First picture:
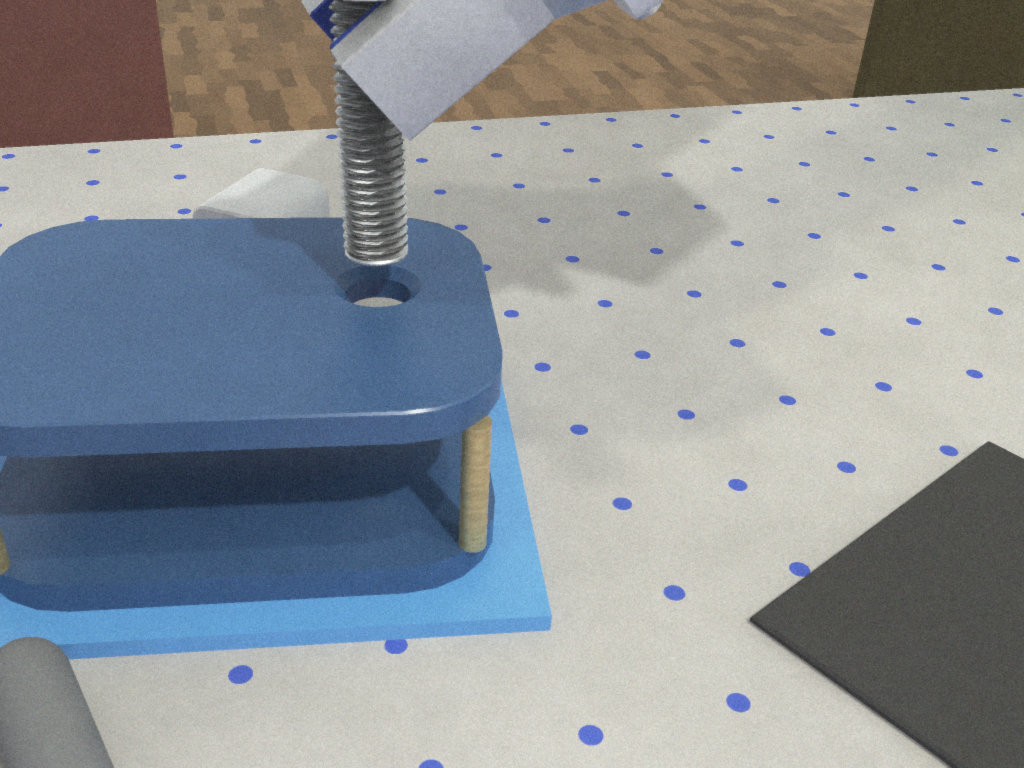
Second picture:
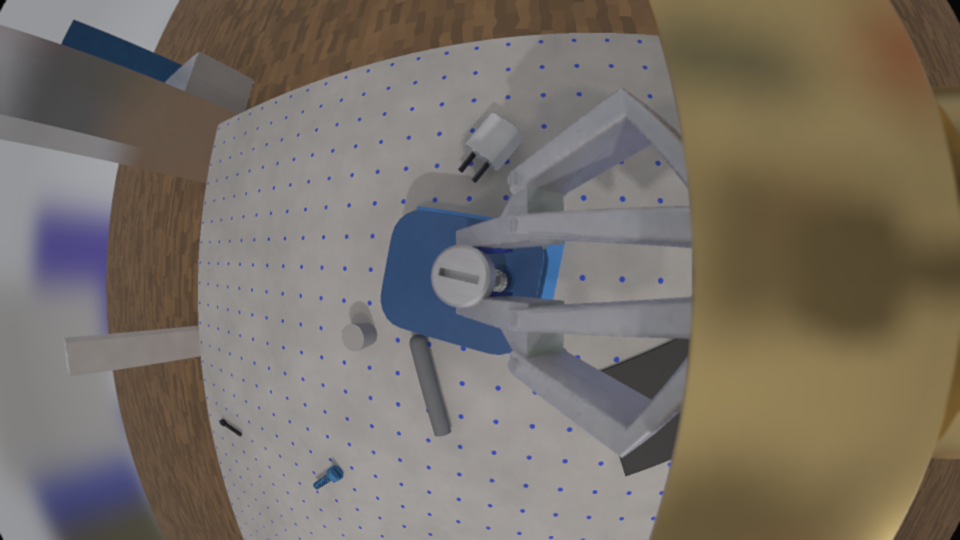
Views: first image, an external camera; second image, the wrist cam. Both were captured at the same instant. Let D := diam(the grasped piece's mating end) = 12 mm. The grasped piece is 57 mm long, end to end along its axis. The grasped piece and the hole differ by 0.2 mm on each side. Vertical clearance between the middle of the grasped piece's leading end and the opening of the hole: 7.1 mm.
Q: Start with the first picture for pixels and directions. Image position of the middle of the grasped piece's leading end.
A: [376, 253]
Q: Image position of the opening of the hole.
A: [377, 285]
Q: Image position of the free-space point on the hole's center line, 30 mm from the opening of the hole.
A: [374, 132]
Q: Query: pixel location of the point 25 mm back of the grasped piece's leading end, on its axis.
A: [370, 121]
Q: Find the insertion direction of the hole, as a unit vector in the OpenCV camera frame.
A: [-0.05, 0.83, 0.56]
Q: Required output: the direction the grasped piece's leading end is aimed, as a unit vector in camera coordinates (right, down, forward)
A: [-0.03, 0.85, 0.53]
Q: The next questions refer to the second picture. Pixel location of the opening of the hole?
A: [500, 279]
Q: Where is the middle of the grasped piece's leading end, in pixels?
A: [496, 281]
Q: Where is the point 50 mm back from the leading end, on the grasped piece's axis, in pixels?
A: [465, 276]
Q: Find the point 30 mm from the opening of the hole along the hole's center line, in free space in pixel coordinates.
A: [485, 279]
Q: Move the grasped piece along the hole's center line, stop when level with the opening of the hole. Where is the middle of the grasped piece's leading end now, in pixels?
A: [499, 281]
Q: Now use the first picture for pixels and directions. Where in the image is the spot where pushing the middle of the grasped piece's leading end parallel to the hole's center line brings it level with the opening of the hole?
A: [377, 287]
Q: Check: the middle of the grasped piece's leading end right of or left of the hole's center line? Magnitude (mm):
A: left, 0.1 mm
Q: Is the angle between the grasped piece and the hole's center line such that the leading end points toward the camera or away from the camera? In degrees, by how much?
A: toward, 2 deg
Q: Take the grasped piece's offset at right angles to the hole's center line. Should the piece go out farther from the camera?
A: Yes
